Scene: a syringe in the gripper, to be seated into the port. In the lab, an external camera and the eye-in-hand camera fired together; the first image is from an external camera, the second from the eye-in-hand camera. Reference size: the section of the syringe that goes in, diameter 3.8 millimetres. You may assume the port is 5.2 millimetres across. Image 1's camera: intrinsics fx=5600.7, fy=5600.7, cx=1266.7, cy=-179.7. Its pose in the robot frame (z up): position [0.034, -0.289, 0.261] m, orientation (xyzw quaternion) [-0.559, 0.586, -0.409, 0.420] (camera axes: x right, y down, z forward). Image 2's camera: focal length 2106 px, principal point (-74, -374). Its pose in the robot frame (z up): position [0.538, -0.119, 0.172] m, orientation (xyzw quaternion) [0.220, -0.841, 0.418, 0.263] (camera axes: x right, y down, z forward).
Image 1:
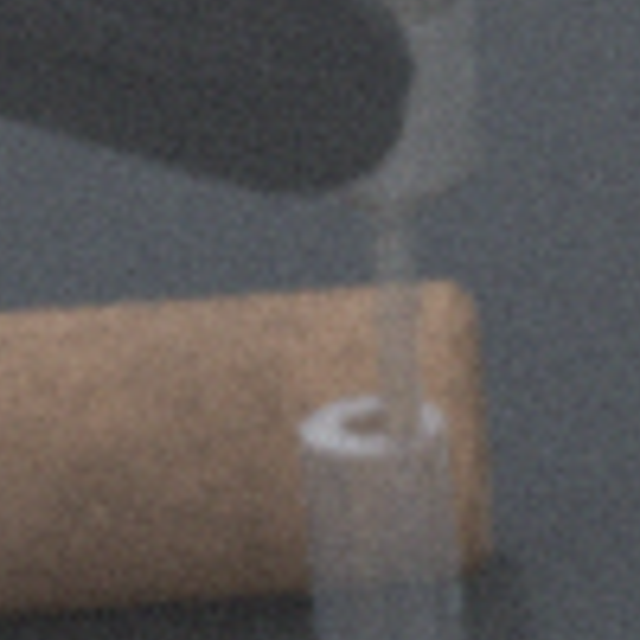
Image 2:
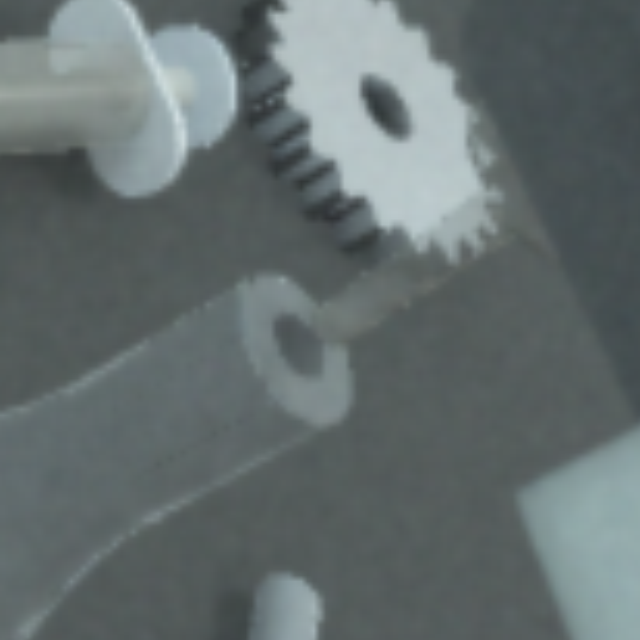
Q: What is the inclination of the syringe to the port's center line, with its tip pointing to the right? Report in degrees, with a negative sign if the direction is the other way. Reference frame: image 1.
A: -2
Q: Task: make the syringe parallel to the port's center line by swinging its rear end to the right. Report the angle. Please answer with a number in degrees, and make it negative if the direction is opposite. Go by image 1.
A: -2
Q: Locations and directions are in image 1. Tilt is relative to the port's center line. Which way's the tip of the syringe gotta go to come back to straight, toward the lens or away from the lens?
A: Away
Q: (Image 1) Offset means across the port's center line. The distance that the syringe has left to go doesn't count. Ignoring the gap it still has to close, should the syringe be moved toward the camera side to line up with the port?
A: No
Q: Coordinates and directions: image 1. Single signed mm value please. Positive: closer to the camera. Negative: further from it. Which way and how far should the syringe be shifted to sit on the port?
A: -3.0
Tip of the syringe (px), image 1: (403, 432)
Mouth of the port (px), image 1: (371, 423)
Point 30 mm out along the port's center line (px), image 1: (338, 72)
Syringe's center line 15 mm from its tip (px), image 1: (393, 253)
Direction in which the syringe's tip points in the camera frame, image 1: [0.01, 0.97, 0.25]
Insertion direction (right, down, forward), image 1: [0.04, 0.95, 0.31]
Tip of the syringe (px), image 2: (326, 329)
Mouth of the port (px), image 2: (299, 345)
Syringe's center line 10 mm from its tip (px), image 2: (420, 266)
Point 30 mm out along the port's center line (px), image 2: (624, 160)
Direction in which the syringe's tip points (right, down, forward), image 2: [-0.58, 0.64, 0.51]
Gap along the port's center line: 0.0002 m
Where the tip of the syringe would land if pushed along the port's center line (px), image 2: (324, 331)
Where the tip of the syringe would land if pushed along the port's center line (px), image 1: (403, 435)
